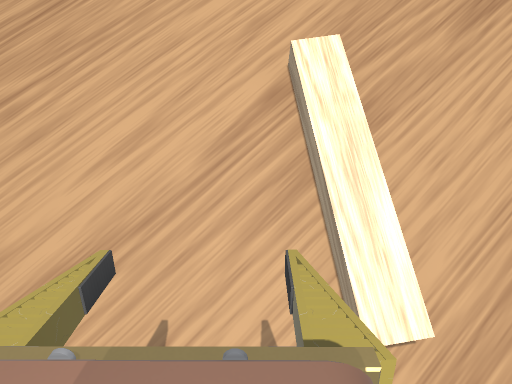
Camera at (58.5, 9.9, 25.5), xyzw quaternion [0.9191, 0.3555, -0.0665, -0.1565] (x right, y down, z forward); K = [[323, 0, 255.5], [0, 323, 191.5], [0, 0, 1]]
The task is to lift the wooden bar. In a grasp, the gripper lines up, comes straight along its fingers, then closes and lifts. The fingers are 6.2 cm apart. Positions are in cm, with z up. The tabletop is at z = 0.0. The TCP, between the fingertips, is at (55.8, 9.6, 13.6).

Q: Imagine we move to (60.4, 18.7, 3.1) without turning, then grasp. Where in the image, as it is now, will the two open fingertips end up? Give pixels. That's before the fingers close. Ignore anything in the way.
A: (319, 227) and (407, 227)

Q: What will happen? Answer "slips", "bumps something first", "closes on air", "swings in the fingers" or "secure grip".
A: secure grip

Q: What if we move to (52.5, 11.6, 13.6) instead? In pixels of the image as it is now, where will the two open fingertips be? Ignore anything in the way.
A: (101, 166) and (256, 166)

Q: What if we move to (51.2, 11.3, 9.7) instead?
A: (114, 185) and (232, 185)

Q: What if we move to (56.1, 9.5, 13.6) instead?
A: (116, 267) and (288, 267)

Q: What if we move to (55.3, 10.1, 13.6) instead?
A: (116, 240) and (283, 240)

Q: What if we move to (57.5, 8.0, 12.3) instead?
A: (122, 328) and (287, 328)

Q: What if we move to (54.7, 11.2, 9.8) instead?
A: (157, 232) and (283, 232)

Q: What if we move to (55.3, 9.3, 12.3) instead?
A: (113, 260) and (267, 260)
